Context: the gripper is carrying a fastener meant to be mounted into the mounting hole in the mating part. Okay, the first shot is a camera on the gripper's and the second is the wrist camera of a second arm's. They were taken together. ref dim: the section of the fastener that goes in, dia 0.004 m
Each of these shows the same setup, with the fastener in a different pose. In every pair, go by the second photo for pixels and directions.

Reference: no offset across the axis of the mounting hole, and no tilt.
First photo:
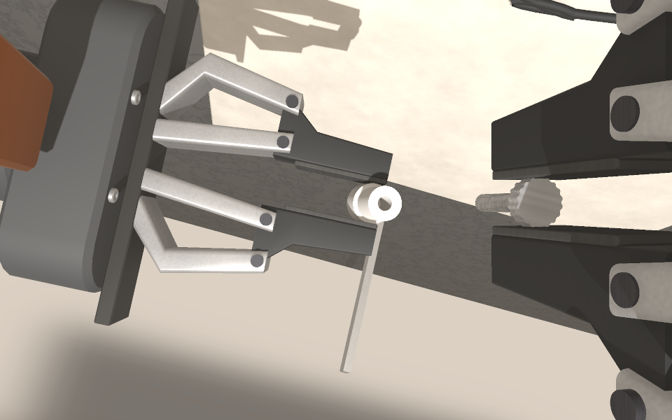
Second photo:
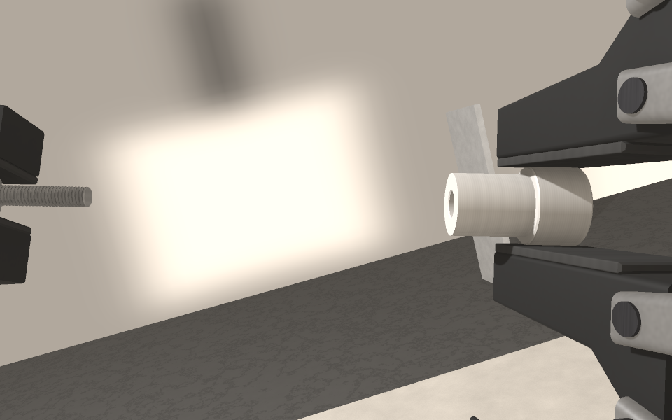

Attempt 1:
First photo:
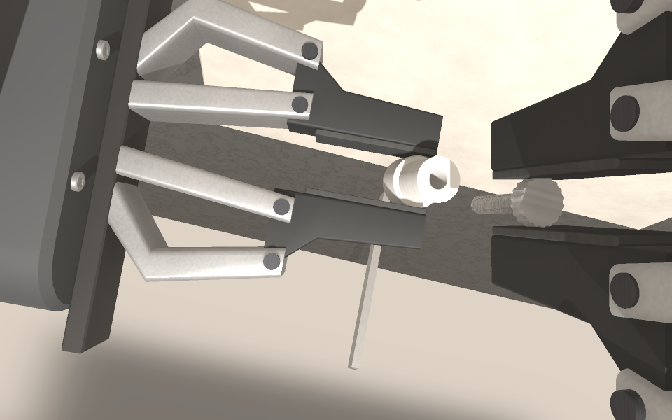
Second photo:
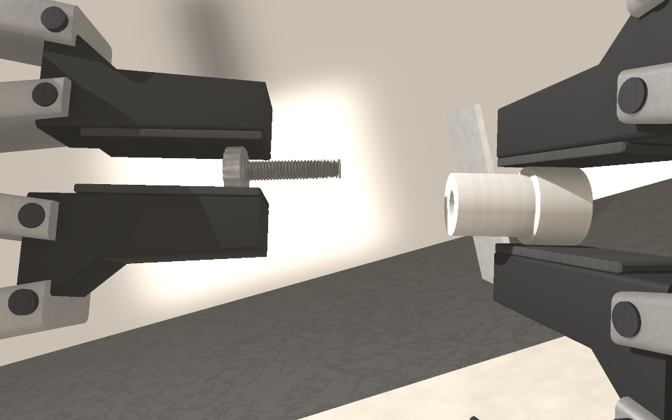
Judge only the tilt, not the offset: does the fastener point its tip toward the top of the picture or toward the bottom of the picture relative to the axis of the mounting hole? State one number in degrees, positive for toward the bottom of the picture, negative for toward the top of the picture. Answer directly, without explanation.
-2
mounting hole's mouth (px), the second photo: (450, 204)

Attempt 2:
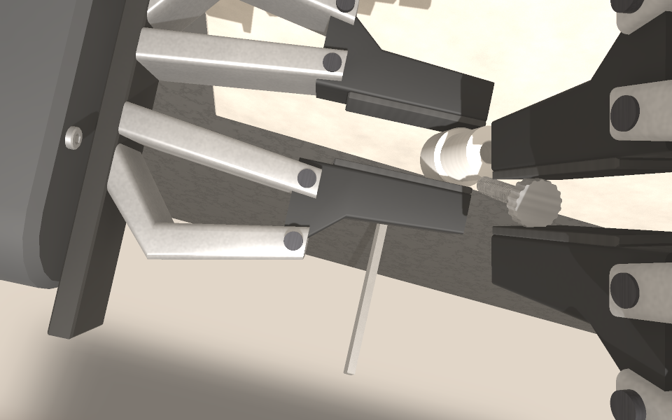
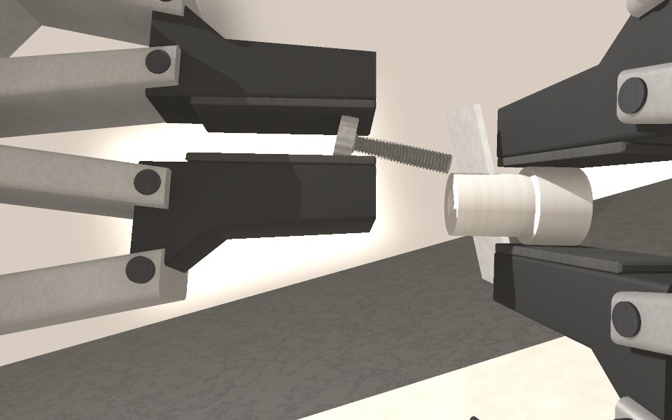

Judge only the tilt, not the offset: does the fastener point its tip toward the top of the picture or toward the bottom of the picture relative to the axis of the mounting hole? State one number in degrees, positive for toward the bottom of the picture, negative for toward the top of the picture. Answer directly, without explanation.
12
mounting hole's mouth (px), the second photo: (450, 204)
